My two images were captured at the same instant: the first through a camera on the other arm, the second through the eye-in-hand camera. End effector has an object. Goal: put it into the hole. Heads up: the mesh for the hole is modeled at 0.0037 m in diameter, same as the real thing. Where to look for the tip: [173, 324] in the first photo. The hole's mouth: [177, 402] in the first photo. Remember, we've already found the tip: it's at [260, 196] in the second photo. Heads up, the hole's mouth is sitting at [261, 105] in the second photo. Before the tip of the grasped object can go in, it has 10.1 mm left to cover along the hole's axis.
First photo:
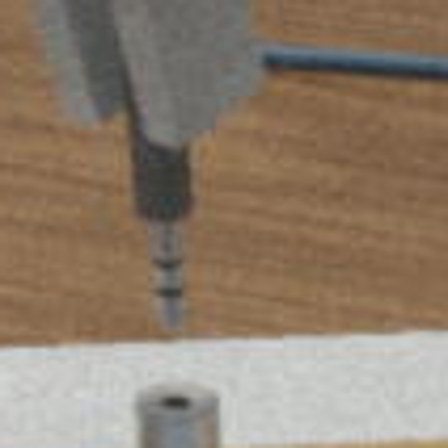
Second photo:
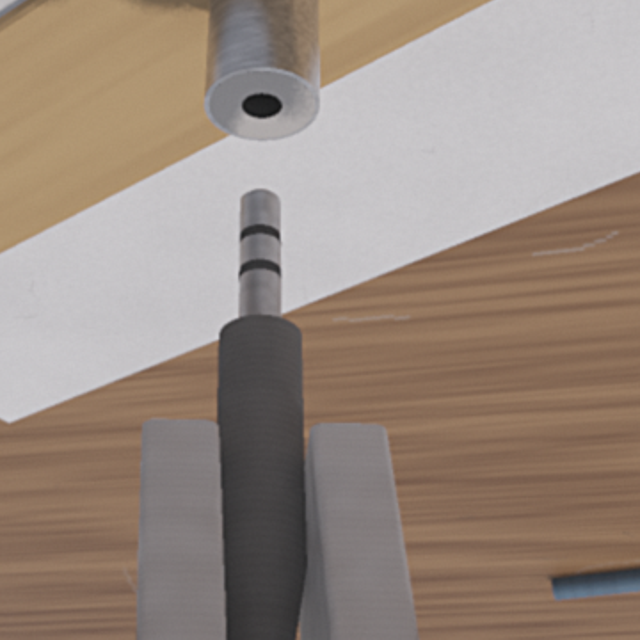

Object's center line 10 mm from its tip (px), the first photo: [167, 244]
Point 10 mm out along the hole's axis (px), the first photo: [173, 325]
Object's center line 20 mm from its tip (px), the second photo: [260, 403]
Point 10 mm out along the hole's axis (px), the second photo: [260, 196]
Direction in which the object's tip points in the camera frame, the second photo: [0.04, -0.80, 0.60]
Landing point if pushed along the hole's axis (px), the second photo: [261, 105]
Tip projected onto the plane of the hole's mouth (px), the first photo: [177, 402]
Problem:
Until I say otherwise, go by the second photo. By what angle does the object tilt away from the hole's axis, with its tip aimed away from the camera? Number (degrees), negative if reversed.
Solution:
2.1
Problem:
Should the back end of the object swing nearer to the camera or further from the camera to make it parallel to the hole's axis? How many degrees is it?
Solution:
2.1° further
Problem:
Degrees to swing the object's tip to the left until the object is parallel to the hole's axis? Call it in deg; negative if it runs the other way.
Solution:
-0.9
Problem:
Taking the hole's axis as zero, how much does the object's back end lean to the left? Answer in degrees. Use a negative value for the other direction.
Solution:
-0.9
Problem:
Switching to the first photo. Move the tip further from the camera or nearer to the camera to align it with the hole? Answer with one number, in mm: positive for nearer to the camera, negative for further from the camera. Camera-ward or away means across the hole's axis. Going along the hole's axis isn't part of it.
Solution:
0.0
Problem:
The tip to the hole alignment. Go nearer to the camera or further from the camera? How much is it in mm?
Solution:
0.0 mm
